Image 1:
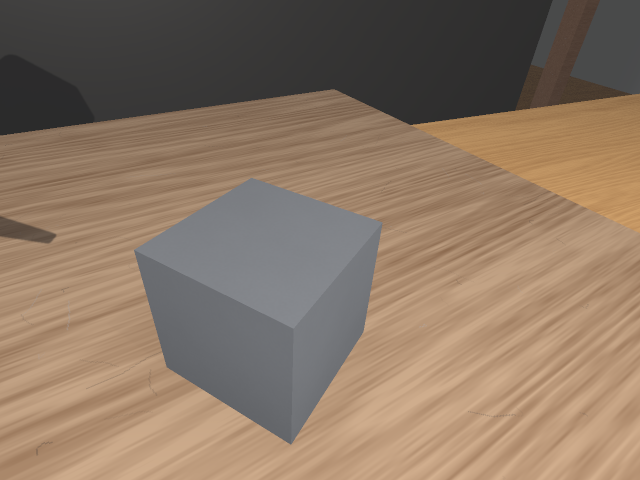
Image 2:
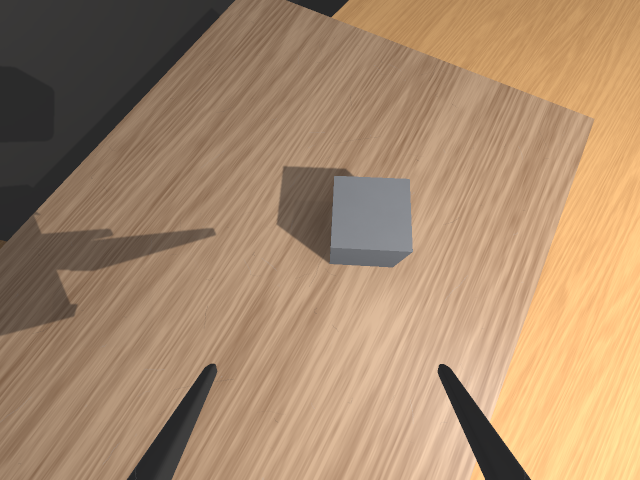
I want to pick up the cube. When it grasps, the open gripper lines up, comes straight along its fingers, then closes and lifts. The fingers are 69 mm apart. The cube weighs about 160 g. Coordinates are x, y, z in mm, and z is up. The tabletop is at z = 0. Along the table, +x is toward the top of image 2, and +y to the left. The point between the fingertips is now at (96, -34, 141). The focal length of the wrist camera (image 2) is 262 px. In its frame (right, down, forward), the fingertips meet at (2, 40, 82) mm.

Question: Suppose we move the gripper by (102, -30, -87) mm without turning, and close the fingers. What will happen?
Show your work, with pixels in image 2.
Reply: Open fingertips: (319, 196) and (413, 195)
Their height above the table: 54 mm
Way in: clear.
The fingers overlap it by 5 mm from their tips.
Width at the pads: 55 mm
Once gripped, the pads press on it head-on.
Weight: about 160 g
Center of mass: (365, 225)
The pads can hold that.
Answer: It's held firmly, and lifts cleanly.

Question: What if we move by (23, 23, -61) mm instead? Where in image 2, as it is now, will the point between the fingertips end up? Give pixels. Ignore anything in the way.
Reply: (285, 303)

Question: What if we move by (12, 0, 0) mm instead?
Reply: (326, 327)
